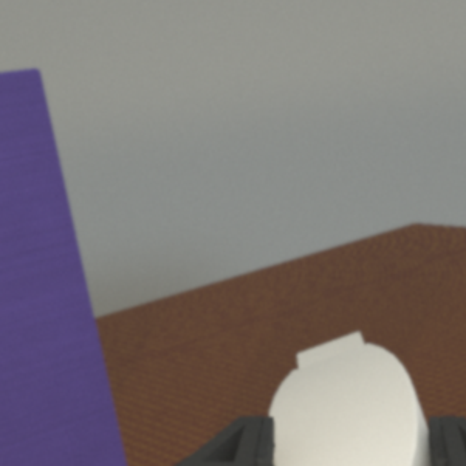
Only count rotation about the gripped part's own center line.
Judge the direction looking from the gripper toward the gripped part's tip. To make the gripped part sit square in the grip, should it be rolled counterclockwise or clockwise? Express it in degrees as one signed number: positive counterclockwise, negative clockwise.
-19.4

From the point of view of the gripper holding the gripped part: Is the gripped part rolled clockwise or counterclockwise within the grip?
counterclockwise

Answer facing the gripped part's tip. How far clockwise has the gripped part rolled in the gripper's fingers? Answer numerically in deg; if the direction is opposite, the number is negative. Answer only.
19.4
